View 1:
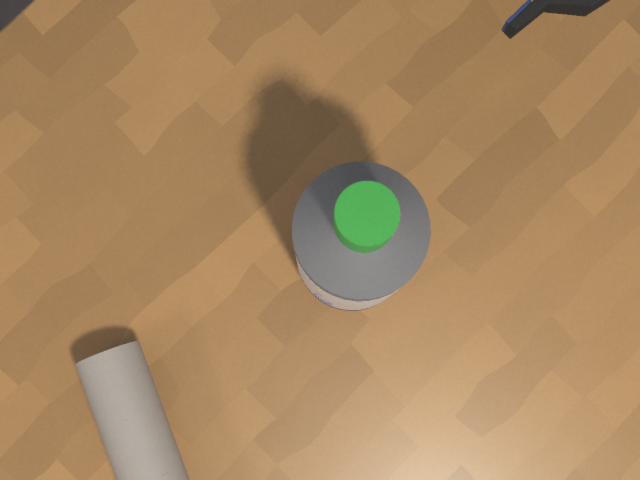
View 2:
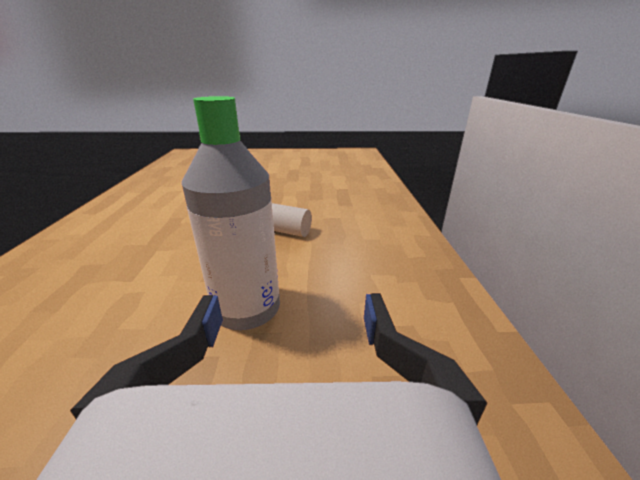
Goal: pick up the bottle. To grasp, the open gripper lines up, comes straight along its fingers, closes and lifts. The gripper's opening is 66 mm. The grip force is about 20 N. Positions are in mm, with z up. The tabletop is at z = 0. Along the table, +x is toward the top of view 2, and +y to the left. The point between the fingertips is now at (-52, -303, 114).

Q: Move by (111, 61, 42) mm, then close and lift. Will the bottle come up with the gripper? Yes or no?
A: No
